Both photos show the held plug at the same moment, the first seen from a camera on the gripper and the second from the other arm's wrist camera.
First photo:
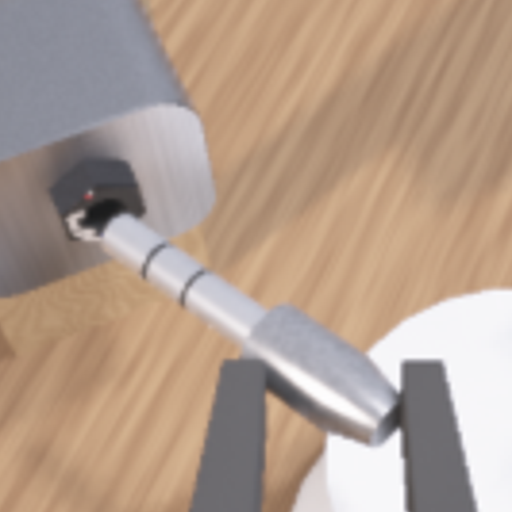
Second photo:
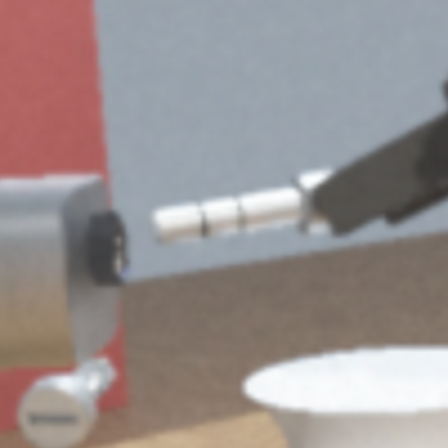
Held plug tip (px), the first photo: [114, 231]
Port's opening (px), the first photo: [104, 214]
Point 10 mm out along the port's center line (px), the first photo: [126, 265]
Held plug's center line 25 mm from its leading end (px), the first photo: [241, 320]
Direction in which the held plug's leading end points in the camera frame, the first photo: [-0.74, -0.52, 0.42]
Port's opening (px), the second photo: [121, 248]
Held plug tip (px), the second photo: [151, 229]
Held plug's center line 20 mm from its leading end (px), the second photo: [251, 213]
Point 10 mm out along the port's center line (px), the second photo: [173, 246]
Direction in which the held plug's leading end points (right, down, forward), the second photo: [-0.93, 0.20, -0.32]
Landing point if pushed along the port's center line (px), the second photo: [120, 230]
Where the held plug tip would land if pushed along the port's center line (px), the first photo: [100, 200]
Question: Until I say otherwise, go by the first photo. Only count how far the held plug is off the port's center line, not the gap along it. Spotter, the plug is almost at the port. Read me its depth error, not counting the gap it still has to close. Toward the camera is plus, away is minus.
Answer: +3 mm
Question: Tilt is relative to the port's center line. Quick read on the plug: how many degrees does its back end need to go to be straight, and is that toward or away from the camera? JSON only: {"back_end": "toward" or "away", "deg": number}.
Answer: {"back_end": "away", "deg": 3}
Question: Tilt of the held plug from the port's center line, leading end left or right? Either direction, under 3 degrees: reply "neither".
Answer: Left
